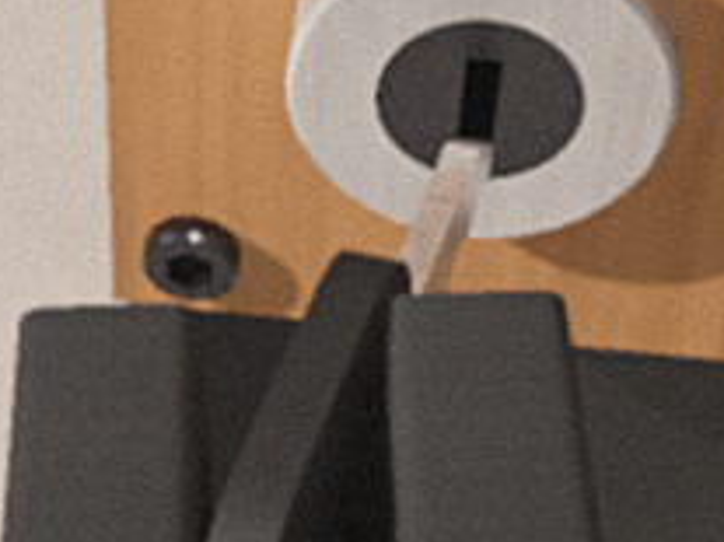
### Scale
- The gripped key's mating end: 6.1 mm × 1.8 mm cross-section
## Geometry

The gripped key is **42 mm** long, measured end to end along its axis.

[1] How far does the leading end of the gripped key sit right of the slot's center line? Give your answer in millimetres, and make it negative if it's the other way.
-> -0.1
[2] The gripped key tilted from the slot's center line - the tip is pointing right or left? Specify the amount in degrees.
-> right, 12°
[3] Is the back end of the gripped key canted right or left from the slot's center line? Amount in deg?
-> left, 12°
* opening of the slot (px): (479, 102)
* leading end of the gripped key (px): (475, 153)
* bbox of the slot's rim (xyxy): [455, 57, 504, 145]
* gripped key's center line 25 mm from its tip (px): (344, 474)
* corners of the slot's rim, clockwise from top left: (465, 57), (504, 60), (492, 145), (455, 142)
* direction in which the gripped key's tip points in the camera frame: [0.34, -0.67, 0.66]
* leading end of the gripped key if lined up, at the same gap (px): (476, 153)
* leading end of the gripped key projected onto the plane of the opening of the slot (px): (478, 102)
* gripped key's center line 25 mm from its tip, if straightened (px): (453, 496)
